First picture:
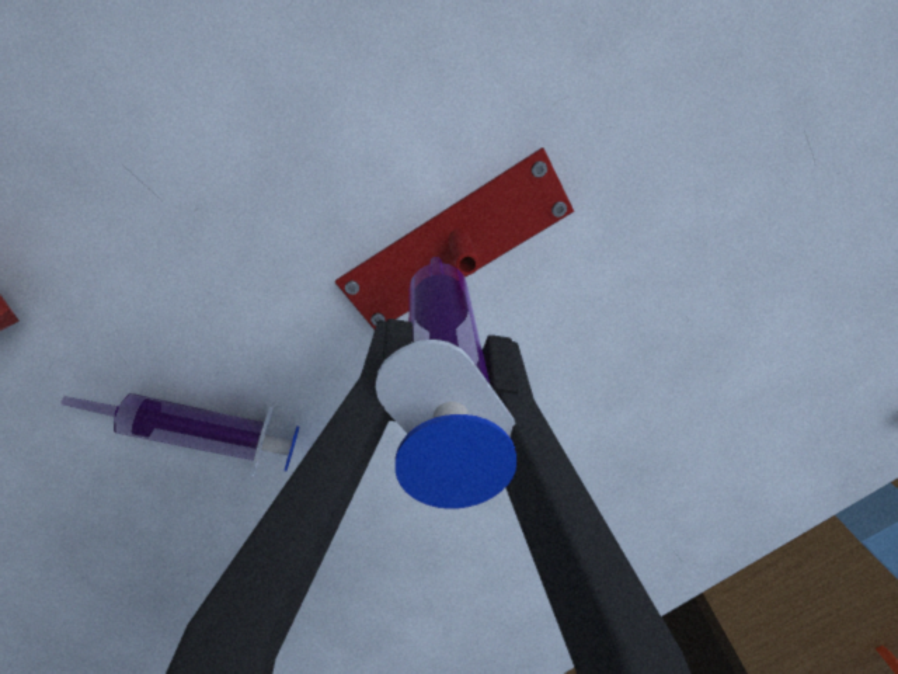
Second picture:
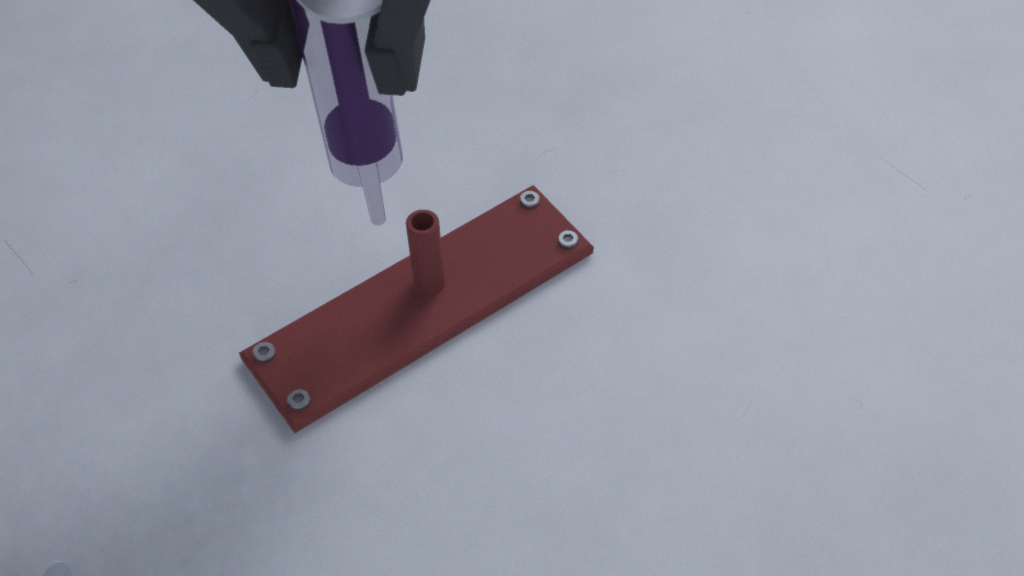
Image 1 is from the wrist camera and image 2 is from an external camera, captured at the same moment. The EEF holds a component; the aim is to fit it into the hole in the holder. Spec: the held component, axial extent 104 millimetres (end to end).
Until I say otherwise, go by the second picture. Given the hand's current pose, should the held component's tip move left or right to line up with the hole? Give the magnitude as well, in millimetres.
right, 11.7 mm

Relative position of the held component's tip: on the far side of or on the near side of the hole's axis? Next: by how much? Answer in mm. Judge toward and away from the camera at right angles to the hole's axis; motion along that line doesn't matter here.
far side, 2.4 mm

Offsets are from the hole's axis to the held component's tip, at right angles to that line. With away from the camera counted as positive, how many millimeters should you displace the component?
-2.4 mm

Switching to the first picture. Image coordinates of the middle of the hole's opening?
[467, 264]

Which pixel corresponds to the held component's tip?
[435, 262]

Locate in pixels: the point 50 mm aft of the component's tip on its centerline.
[442, 327]

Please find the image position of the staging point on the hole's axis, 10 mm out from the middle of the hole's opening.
[471, 275]

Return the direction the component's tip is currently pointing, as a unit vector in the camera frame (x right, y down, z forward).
[-0.06, -0.50, 0.86]

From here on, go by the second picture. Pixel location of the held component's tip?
[378, 219]

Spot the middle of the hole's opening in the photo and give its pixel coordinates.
[422, 221]

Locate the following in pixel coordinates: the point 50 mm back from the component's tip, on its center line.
[351, 89]

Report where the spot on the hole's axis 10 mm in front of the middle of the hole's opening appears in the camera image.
[419, 197]

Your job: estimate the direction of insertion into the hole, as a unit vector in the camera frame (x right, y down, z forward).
[0.01, 0.58, 0.81]

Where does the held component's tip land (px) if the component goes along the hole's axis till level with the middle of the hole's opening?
[378, 220]

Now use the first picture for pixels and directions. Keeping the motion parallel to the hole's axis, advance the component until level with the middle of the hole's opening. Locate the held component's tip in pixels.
[435, 261]
